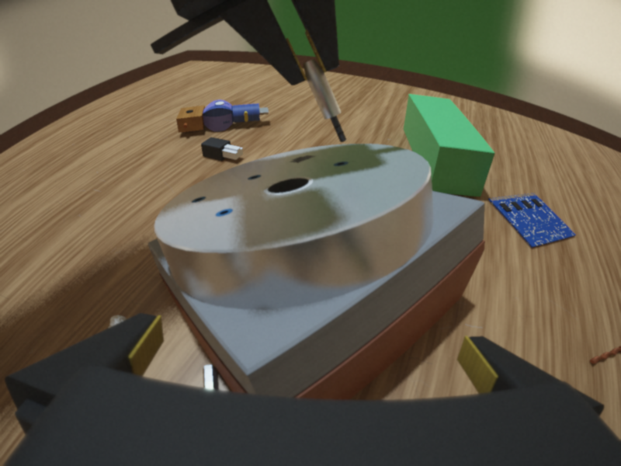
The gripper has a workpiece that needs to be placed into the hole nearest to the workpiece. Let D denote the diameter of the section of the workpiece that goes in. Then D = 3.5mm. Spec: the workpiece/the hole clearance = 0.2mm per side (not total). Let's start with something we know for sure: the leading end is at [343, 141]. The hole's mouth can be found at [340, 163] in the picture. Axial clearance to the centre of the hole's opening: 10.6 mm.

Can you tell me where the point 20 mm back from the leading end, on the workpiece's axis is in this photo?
[327, 104]

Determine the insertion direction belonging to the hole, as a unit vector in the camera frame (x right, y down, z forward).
[0.19, 0.89, 0.41]

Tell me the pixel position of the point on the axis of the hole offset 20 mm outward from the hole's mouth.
[334, 124]

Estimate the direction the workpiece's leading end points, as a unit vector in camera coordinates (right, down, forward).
[0.40, 0.83, 0.39]

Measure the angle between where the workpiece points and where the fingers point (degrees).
0°

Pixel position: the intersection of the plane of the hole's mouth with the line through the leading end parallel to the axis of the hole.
[347, 161]

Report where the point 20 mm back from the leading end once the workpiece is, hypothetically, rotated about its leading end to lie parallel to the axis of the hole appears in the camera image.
[336, 101]

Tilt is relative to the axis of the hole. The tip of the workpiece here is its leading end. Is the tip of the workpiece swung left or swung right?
It's swung right.

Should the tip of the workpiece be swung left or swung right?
It should be swung left.

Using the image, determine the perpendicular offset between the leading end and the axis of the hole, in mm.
4 mm

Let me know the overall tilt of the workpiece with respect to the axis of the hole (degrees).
13°
